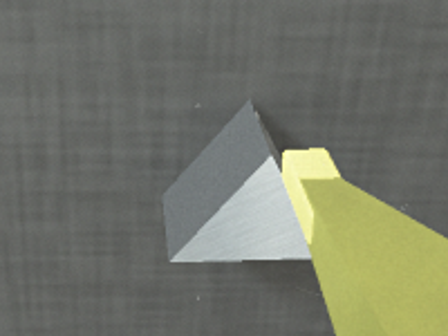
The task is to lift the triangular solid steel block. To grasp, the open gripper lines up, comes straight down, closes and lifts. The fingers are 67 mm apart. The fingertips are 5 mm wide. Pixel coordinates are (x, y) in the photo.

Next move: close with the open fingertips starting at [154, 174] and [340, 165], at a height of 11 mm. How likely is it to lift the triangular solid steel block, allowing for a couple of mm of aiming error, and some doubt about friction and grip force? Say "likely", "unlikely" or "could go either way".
could go either way
